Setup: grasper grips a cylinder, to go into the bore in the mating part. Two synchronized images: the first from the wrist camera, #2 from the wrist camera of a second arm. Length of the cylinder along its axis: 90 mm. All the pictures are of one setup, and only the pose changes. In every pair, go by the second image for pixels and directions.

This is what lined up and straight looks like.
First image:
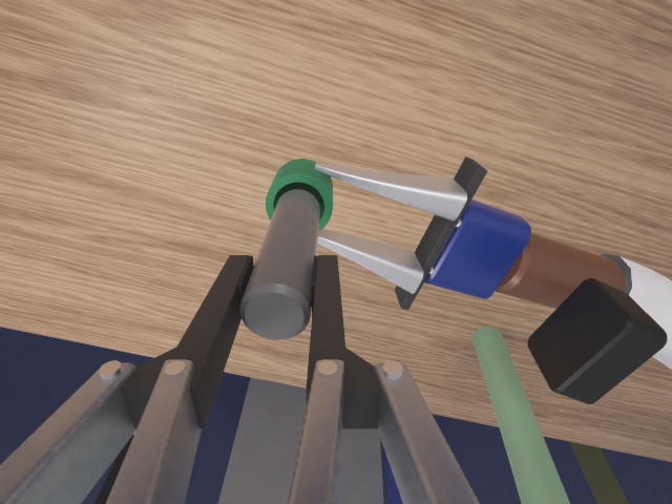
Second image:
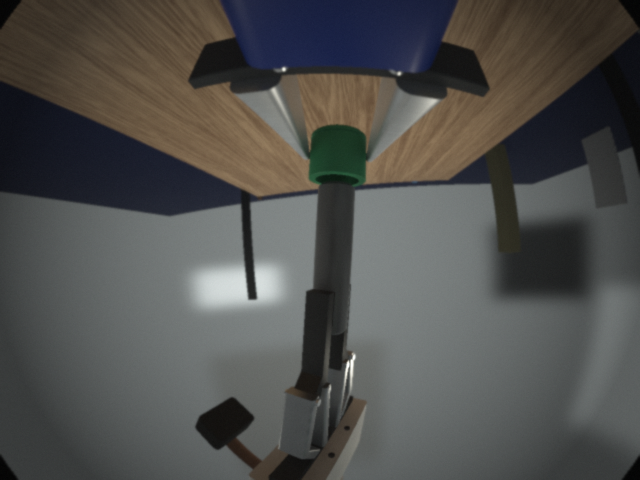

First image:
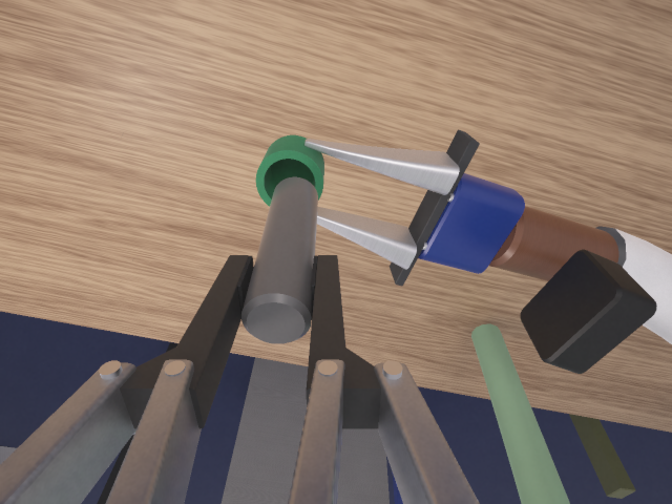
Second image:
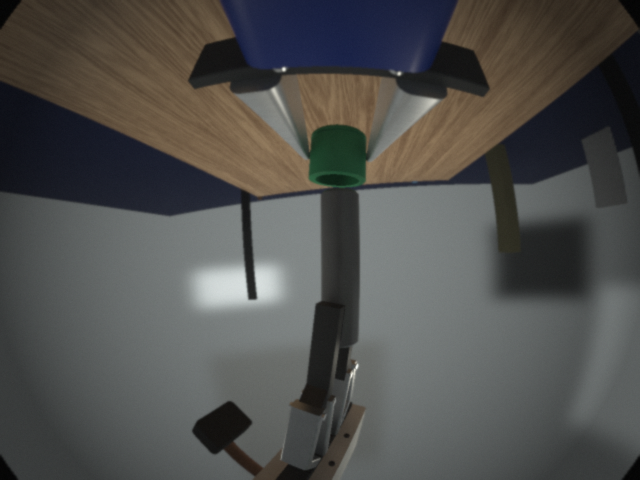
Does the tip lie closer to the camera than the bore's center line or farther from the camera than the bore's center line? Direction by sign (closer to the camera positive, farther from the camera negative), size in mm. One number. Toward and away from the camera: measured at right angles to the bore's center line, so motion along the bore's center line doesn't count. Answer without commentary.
4.8
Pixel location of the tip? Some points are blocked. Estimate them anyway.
(339, 191)
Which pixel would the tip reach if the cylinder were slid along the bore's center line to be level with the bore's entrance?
(340, 178)
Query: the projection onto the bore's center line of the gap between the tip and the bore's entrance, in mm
8.2 mm

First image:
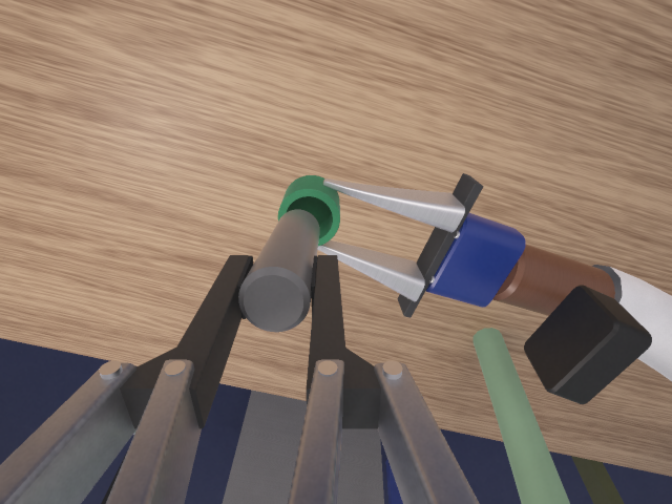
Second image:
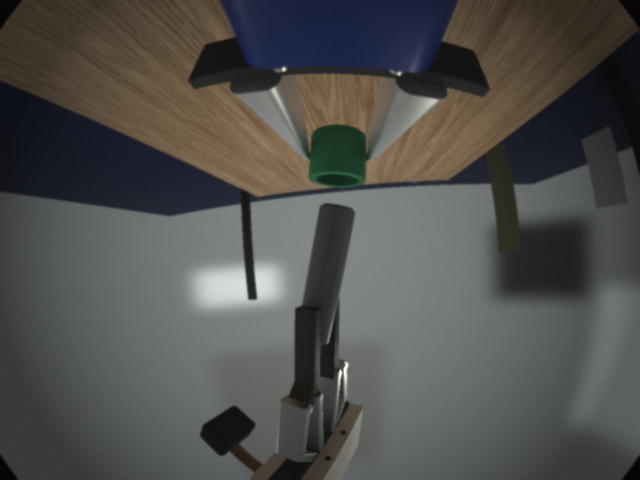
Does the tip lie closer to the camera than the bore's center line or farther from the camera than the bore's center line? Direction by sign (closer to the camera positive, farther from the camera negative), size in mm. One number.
-4.3
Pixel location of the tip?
(338, 206)
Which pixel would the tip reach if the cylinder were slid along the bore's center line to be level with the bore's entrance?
(339, 182)
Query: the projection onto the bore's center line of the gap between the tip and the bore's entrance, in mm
15.6 mm

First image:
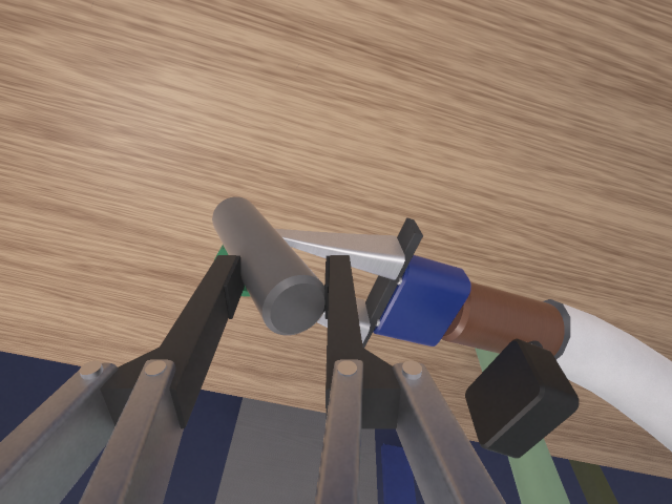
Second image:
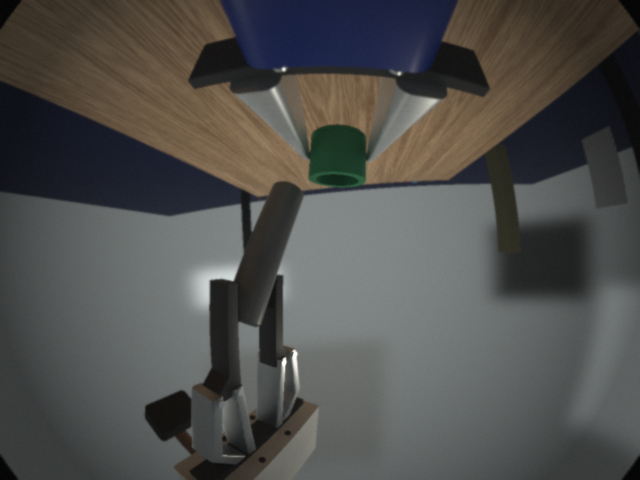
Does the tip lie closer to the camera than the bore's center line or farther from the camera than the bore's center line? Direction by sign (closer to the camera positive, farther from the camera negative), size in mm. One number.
-16.0
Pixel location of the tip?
(288, 189)
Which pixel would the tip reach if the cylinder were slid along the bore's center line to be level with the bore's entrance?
(289, 183)
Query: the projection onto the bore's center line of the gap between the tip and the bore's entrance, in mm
4.3 mm

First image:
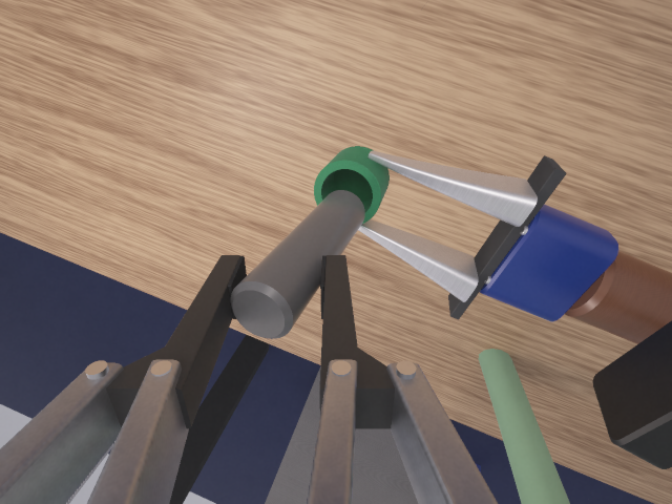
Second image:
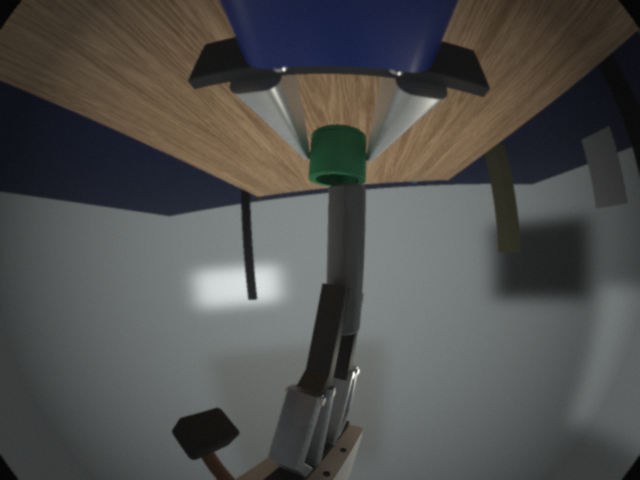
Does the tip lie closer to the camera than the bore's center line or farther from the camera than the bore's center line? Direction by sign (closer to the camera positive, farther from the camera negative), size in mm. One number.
2.3
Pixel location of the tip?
(347, 185)
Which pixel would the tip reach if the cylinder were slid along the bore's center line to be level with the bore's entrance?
(347, 180)
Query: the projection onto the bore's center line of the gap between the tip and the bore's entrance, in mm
3.6 mm
